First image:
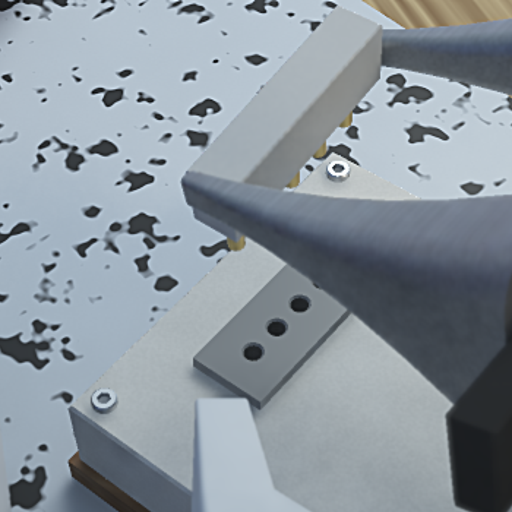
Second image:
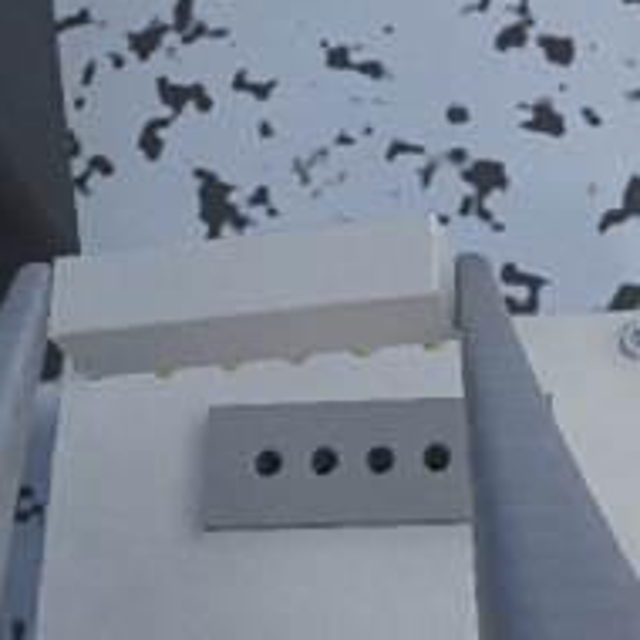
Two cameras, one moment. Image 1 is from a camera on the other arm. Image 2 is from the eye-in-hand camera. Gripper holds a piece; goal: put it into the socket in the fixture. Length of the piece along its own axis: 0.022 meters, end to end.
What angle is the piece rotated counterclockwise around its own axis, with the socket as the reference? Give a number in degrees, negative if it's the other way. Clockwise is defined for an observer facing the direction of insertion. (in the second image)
1
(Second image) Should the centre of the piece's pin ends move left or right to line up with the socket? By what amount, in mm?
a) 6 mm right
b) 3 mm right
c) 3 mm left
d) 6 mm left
a
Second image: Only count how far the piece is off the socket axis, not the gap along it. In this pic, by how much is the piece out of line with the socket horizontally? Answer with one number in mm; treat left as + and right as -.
+6 mm
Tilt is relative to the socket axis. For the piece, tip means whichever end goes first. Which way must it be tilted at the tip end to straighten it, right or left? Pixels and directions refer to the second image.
left
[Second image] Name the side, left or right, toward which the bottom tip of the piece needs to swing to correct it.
left
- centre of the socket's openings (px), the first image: (299, 303)
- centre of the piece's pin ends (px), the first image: (291, 181)
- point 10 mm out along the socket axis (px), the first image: (301, 273)
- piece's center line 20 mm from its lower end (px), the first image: (286, 103)
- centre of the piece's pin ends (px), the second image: (296, 352)
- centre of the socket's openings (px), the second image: (378, 458)
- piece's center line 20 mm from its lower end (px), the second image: (242, 280)
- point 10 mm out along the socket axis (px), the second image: (372, 436)
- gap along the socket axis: 41 mm
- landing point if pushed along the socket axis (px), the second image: (337, 461)
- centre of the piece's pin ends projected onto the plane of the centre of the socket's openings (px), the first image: (283, 321)
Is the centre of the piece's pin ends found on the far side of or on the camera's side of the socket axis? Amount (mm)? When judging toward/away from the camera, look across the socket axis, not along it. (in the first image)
camera's side, 5 mm
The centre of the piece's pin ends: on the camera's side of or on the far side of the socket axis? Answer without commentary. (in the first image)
camera's side
